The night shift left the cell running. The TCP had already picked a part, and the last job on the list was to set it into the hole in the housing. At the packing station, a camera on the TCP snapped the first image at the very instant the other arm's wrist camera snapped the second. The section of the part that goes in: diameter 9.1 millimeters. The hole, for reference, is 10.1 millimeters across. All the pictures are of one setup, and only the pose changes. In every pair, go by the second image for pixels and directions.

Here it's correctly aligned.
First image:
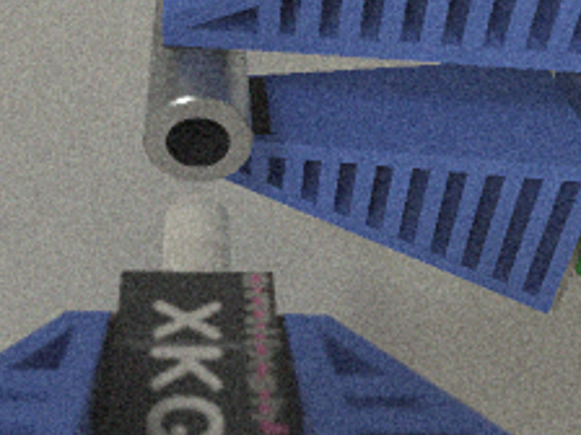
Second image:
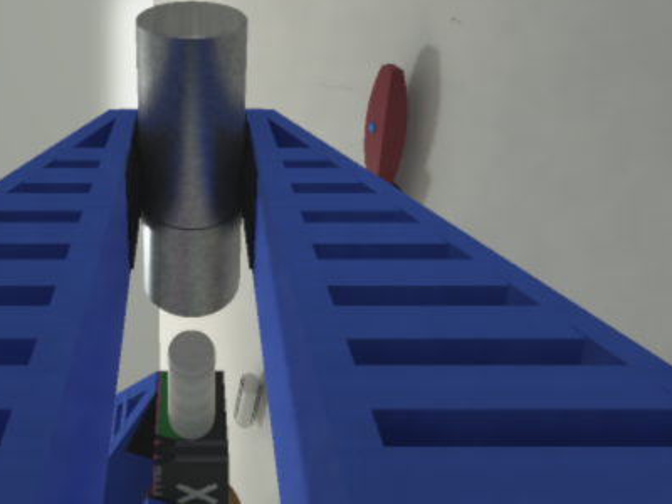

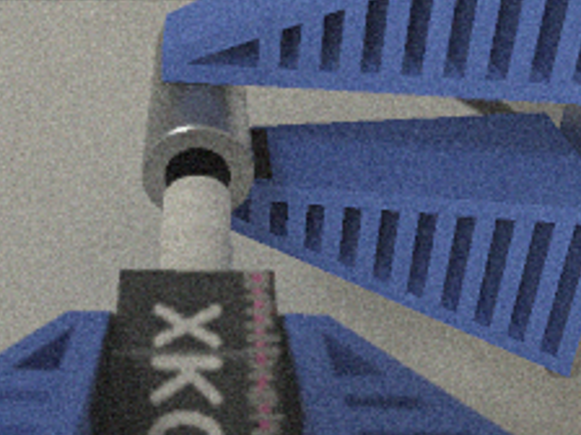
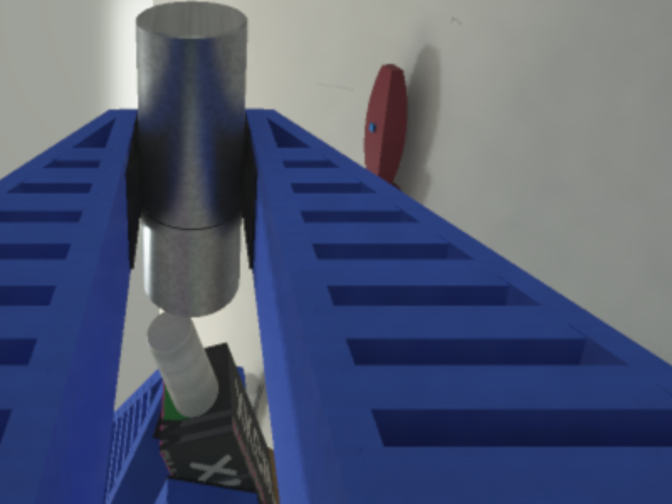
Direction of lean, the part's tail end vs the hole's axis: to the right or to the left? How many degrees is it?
18° right
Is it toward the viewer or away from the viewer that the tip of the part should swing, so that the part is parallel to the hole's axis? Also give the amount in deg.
1° toward
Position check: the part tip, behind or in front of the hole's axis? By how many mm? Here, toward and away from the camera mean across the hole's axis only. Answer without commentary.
0 mm

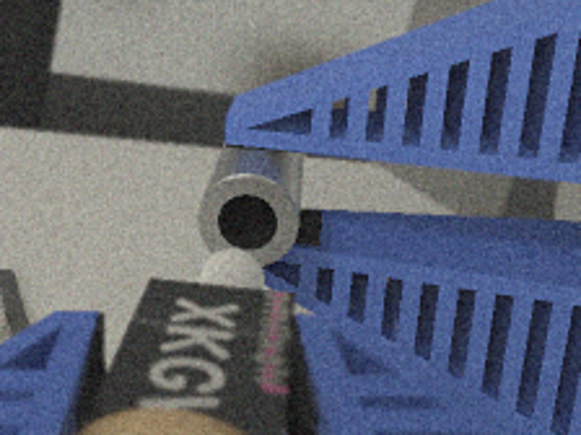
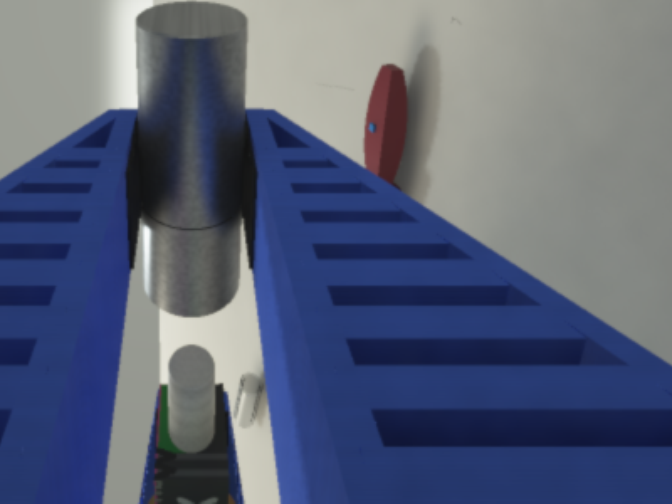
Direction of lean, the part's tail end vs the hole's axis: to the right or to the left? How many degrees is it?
0°
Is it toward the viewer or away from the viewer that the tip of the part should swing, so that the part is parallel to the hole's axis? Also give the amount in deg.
0°
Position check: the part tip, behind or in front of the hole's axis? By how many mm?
0 mm
